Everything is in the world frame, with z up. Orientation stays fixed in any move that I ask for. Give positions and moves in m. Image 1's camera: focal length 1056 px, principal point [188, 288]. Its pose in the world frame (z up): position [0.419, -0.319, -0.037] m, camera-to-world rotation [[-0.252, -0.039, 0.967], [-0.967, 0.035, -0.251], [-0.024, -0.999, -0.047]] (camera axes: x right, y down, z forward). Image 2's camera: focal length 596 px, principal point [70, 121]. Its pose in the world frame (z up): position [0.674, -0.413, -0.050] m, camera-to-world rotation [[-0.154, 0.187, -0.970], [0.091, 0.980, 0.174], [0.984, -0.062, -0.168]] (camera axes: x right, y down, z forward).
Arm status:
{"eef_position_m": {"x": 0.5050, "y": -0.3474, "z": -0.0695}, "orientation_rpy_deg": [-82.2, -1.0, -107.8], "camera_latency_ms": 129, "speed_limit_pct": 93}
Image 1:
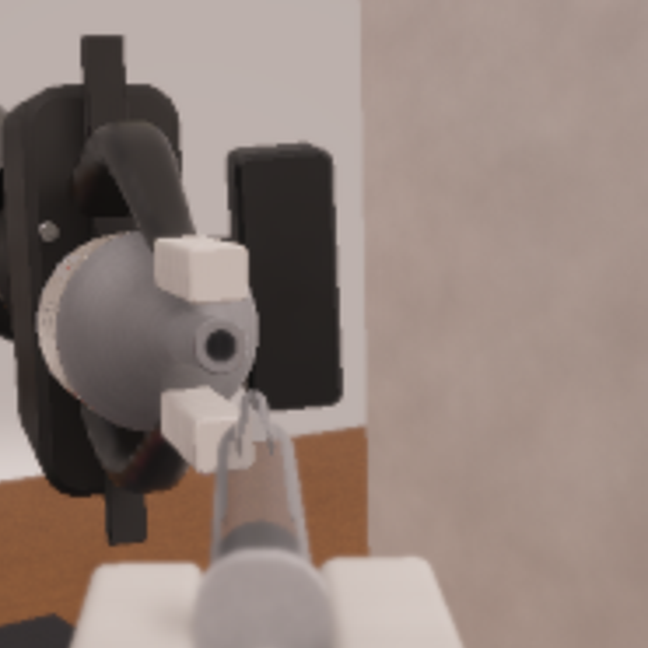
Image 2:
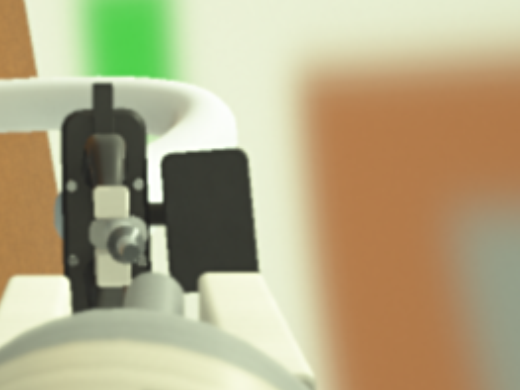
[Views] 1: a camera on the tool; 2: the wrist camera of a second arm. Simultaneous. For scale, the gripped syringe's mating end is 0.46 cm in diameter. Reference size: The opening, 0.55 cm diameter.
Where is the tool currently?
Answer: {"x": 0.5050, "y": -0.3474, "z": -0.0695}
